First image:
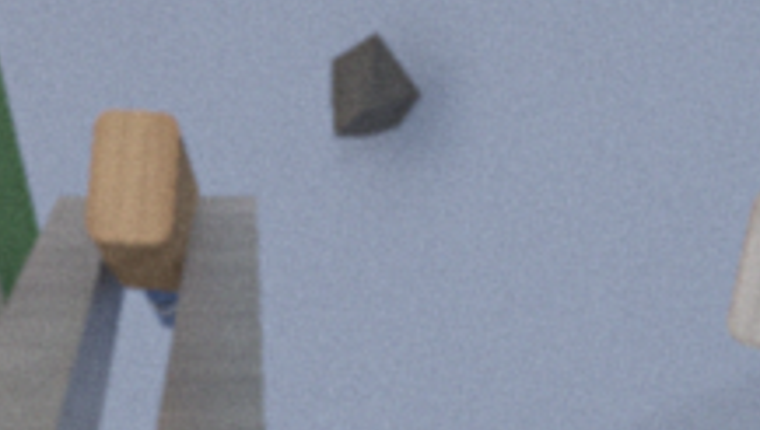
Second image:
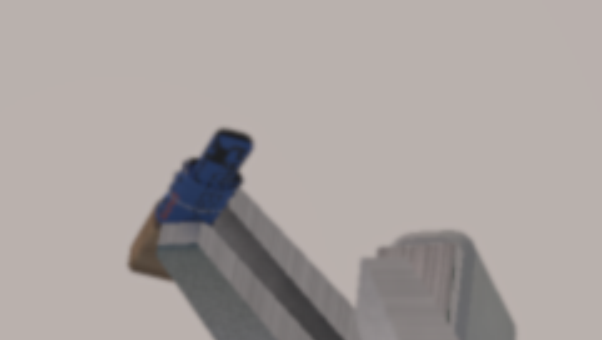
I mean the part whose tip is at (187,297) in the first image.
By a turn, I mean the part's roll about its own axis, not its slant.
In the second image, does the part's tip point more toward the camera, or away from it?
Toward
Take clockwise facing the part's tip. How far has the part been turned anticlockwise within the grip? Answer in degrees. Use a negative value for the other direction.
3.4
